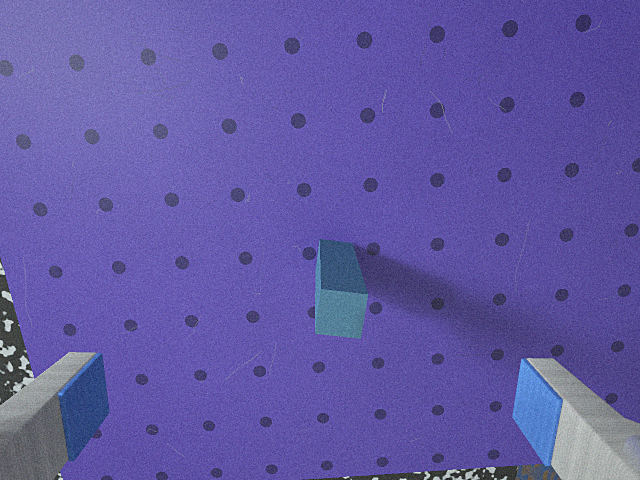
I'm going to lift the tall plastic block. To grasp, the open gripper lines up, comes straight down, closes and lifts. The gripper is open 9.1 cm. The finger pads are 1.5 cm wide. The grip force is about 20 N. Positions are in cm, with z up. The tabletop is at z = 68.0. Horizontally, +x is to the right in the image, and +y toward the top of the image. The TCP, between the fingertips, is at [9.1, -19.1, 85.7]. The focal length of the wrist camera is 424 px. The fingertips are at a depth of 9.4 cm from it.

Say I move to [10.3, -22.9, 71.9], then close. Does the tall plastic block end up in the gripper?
Yes

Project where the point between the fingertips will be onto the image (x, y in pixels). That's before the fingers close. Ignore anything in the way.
[336, 299]

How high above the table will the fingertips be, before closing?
3.9 cm
